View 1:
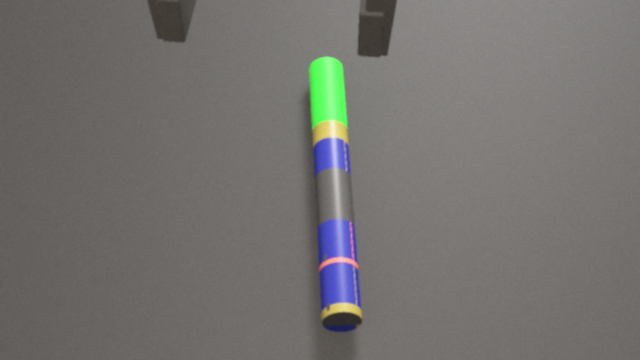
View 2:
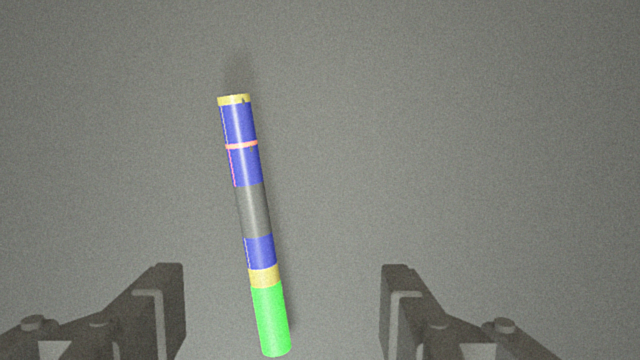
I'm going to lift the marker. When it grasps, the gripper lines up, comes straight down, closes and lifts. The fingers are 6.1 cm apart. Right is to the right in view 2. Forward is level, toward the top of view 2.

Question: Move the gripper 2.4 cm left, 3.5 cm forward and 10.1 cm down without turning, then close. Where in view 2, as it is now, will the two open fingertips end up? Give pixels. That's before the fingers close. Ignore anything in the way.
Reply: [189, 147] and [307, 148]

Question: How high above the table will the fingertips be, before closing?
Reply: 0.6 cm

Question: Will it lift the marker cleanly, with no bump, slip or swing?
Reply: Yes
